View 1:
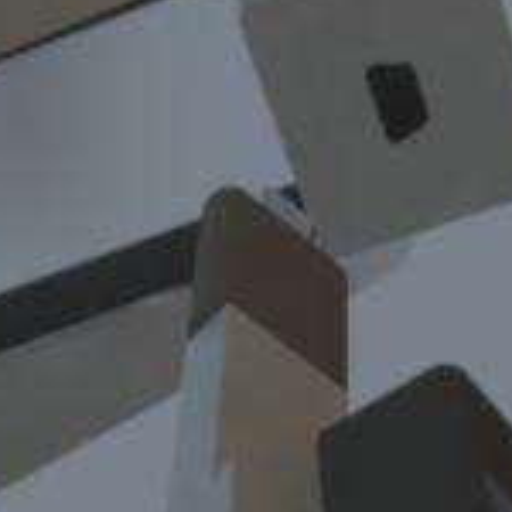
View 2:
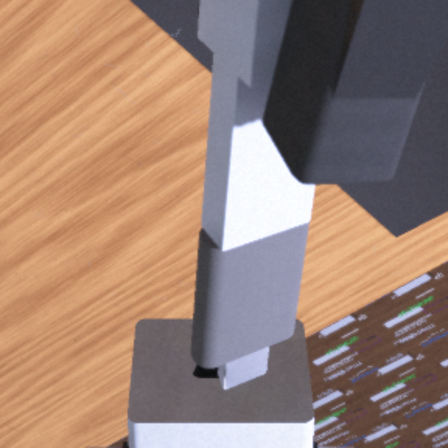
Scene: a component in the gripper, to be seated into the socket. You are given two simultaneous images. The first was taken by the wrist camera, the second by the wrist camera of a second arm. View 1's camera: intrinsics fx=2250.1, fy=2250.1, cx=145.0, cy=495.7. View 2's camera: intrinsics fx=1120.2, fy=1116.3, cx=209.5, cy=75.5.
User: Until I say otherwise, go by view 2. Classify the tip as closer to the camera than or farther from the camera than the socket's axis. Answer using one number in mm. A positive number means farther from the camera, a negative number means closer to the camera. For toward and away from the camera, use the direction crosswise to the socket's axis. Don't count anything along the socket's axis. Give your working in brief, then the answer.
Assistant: View 2: tip at (239, 374), socket at (220, 367)
View 1: tip at (278, 212), socket at (398, 99)
Let g be the gap along the axis, d the offset away from view 2's camera, and s the offset to the right in view 2
s ≈ 2.0 mm
In view 2 it looks -0.6 mm out along the axis: 0.75 g + 0.66 d - 0.01 s = -0.6
In view 1 it looks -9.6 mm across the axis (right is positive): 1.0 d + 0.03 s = -9.6
Solving: g = 7.7 mm, d = -9.7 mm
So: -9.7

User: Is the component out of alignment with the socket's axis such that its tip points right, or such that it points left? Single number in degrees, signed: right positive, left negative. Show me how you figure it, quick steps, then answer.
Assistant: Tip at (239, 374)
30 mm back along its center line: (265, 133)
If it were straight, that would be at (243, 114)
The difference has a component of 21.5 px right
At about 11.44 px/mm, that's 21.5 / 11.44 = 1.9 mm
Its rear end leans asin(1.9 / 30) = 4° that way, so its tip points left
So: -4

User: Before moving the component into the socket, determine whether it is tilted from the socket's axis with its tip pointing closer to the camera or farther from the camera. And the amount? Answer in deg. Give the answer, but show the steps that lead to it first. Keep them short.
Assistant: Tip at (239, 374)
30 mm back along its center line: (265, 133)
If it were straight, that would be at (243, 114)
The difference has a component of 16.8 px closer to the camera
At about 5.61 px/mm, that's 16.8 / 5.61 = 3.0 mm
Its rear end leans asin(3.0 / 30) = 6° that way, so its tip points farther from the camera
So: farther, 6°

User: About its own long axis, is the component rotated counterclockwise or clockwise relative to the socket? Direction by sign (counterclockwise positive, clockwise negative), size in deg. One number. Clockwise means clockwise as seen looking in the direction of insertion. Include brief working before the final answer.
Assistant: Across its tip, its midline runs from (218, 382) to (260, 365)
Matched to the socket, that would run from (214, 373) to (264, 375)
So it's rolled about 30° counterclockwise
So: +30

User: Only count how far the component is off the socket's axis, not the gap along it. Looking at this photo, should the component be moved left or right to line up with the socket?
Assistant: It should be moved left.
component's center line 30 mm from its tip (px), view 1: (261, 465)
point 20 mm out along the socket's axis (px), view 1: (429, 212)
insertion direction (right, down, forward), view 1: [0.01, -0.49, 0.87]
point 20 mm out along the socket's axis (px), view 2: (221, 219)
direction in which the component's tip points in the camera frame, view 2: [-0.06, 0.84, 0.54]
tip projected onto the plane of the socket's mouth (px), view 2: (238, 431)
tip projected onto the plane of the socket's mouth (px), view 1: (273, 169)
